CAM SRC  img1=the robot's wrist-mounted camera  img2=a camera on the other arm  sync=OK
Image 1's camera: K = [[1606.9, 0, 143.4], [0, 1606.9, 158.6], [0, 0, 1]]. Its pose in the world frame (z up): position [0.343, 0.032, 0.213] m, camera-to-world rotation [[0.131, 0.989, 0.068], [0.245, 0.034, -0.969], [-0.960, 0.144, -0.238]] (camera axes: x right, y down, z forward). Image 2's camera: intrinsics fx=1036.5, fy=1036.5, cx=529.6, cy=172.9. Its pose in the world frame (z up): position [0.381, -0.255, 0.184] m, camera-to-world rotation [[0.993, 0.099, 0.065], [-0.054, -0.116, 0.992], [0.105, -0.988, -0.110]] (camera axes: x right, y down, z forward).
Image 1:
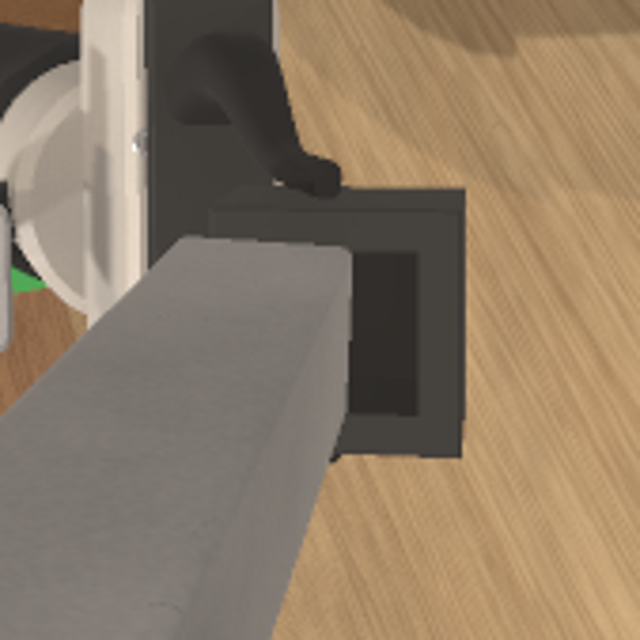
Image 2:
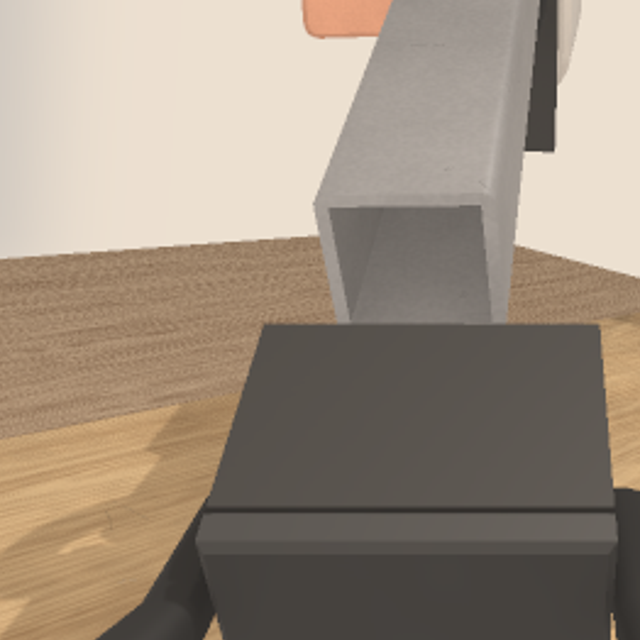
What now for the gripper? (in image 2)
Swing the grasped component's rear end 3° to the left, pivoting on its leading end. Twist it 3° anticlockwise, as seen from its rear end. Move the grasped component 5.0 mm to the right and 5.6 mm further from the camera. Then guide it straight in.
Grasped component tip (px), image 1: (260, 328)
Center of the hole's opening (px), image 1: (334, 332)
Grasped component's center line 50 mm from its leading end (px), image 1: (169, 478)
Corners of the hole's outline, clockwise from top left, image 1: (251, 249), (417, 252), (417, 416), (253, 409)
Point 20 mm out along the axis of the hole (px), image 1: (315, 368)
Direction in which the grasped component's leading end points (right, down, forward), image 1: [0.22, -0.15, 0.96]
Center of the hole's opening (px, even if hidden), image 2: (440, 436)
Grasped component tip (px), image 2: (413, 267)
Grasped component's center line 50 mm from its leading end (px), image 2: (460, 61)
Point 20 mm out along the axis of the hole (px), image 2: (452, 305)
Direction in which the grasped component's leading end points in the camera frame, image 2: [-0.05, 0.55, -0.83]
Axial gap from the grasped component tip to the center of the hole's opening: 19.3 mm
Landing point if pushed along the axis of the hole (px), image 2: (394, 391)
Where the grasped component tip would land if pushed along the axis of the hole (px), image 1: (283, 297)
